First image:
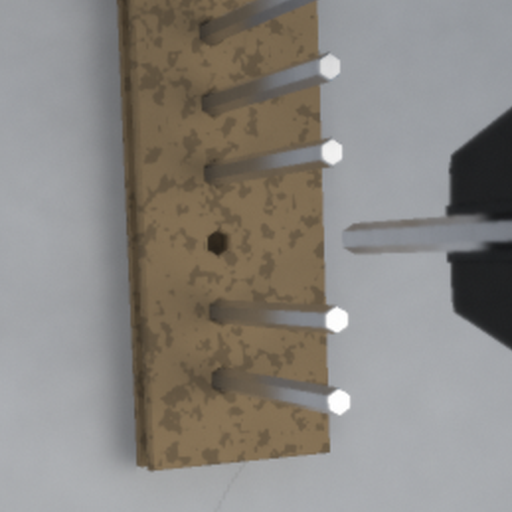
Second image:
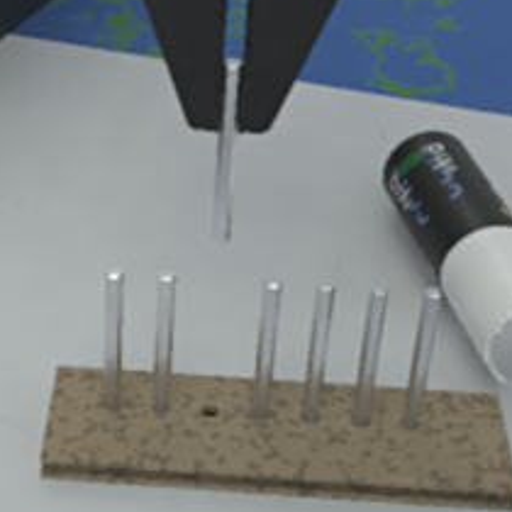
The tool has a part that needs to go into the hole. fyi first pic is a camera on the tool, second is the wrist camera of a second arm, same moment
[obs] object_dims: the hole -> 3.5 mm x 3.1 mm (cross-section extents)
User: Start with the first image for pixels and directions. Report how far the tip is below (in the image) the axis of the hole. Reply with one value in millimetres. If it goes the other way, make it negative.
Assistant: 0.4
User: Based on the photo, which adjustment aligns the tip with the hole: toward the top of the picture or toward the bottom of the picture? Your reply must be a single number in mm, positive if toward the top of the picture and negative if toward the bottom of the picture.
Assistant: 0.4
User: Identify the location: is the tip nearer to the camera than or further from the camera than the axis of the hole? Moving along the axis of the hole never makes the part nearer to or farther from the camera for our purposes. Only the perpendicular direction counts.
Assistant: nearer
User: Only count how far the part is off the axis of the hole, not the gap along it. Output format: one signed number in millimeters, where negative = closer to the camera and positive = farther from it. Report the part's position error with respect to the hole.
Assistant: -1.9
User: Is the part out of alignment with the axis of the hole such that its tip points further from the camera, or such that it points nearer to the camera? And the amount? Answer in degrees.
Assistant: 0°
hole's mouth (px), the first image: x=219, y=242
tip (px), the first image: x=353, y=238
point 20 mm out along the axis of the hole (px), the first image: x=290, y=238
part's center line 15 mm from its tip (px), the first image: x=438, y=234
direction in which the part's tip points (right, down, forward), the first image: [-0.27, -0.08, 0.96]
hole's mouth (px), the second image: x=210, y=410
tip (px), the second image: x=220, y=239
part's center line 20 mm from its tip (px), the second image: x=227, y=138
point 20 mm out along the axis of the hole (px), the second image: x=216, y=324
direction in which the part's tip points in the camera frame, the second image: [-0.01, 0.83, 0.56]
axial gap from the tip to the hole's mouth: 37.1 mm
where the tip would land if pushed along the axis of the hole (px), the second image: x=208, y=403
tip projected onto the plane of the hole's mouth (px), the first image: x=206, y=246
